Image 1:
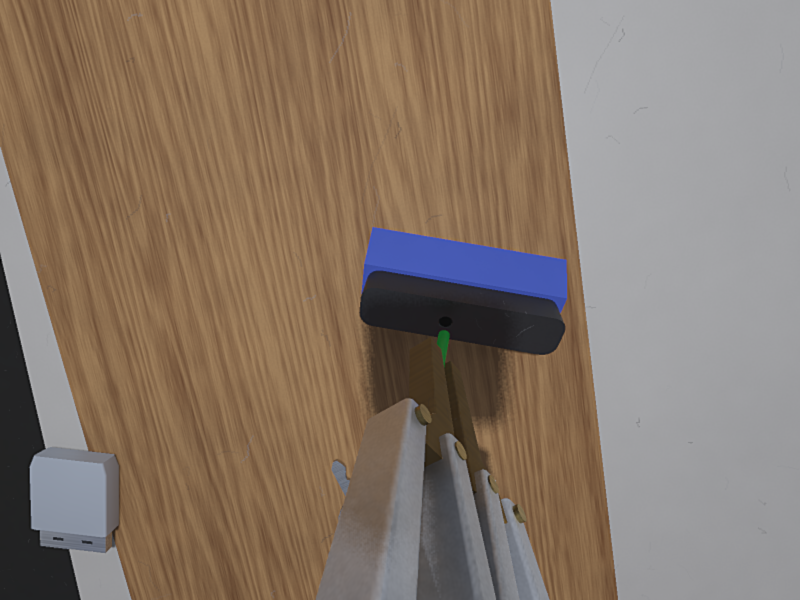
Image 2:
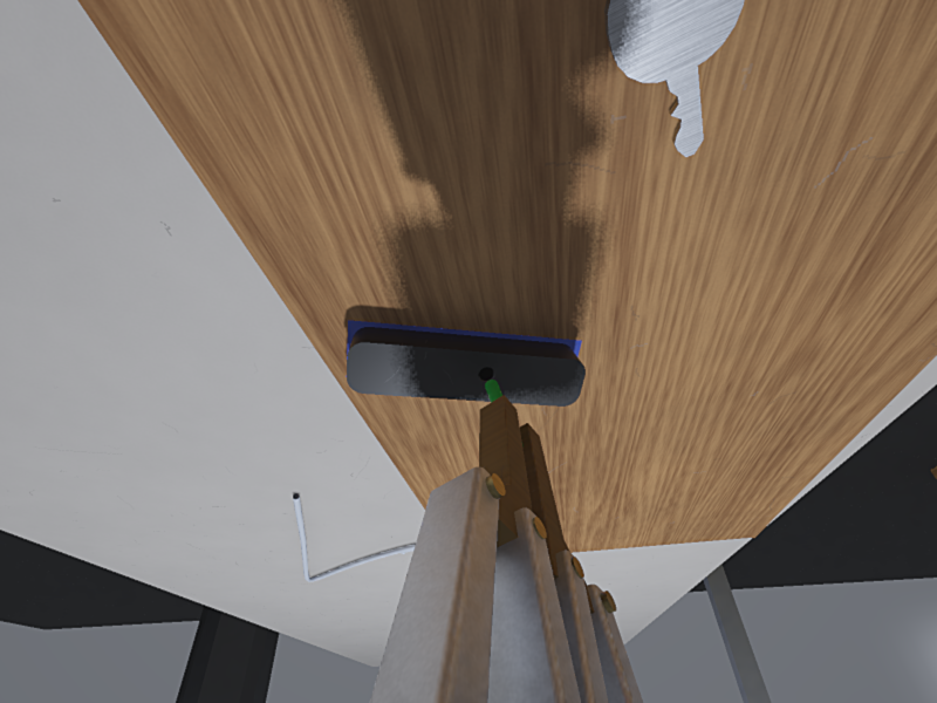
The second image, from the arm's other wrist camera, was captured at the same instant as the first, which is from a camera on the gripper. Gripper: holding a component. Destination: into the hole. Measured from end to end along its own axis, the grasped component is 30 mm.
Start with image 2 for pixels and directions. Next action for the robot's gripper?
Swing the component's rear end 3° left and 10° closer to the camera, pivoting on its tip. Shift the component 0.5 mm left. Then push it straight in.
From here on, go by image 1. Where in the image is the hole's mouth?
[445, 322]
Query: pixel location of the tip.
[444, 335]
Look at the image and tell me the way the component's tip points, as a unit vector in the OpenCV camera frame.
[0.20, -0.41, 0.89]
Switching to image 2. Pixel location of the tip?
[491, 384]
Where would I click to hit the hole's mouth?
[486, 374]
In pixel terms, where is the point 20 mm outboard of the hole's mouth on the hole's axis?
[495, 403]
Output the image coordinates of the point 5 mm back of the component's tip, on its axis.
[494, 394]
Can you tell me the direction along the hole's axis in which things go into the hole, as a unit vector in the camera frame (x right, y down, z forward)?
[-0.10, -0.42, 0.90]
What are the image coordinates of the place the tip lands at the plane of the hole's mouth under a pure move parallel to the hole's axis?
[487, 373]
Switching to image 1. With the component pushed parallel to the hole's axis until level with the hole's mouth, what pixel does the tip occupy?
[444, 322]
